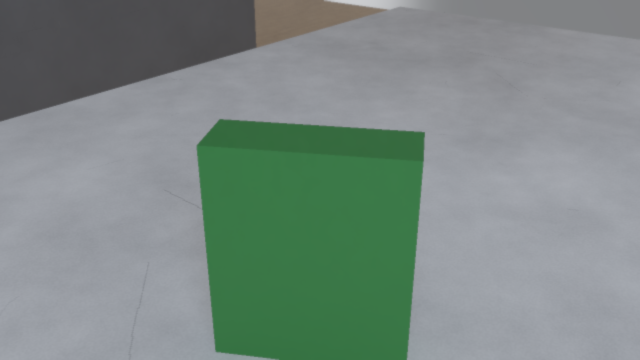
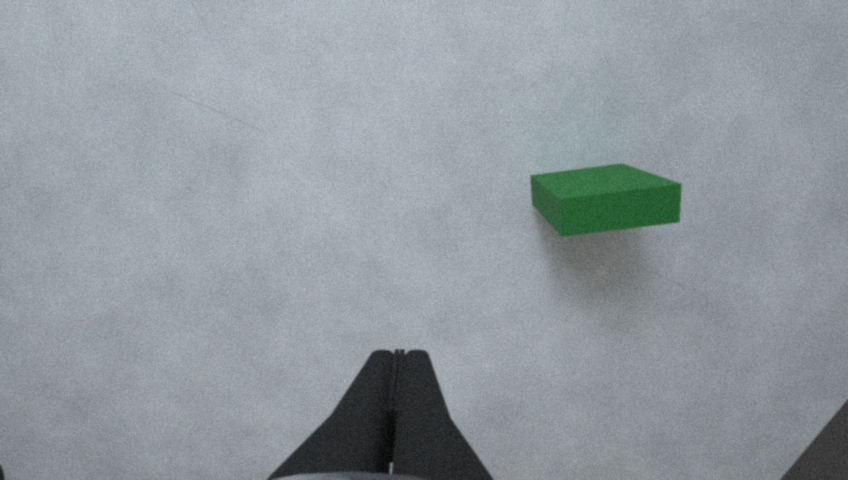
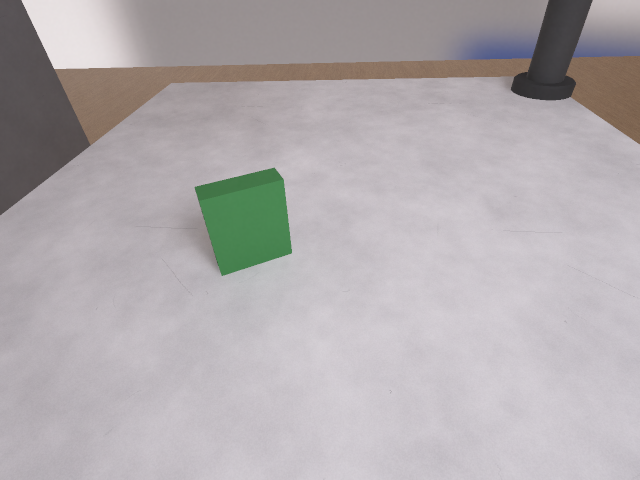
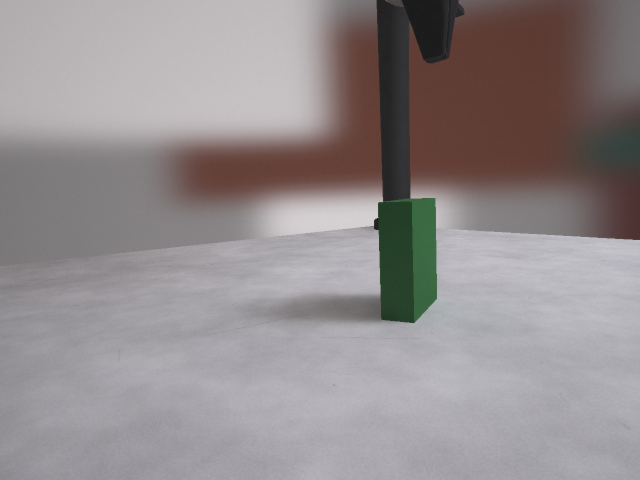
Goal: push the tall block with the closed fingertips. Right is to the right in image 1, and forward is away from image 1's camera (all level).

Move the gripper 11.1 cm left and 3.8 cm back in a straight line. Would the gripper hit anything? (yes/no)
no
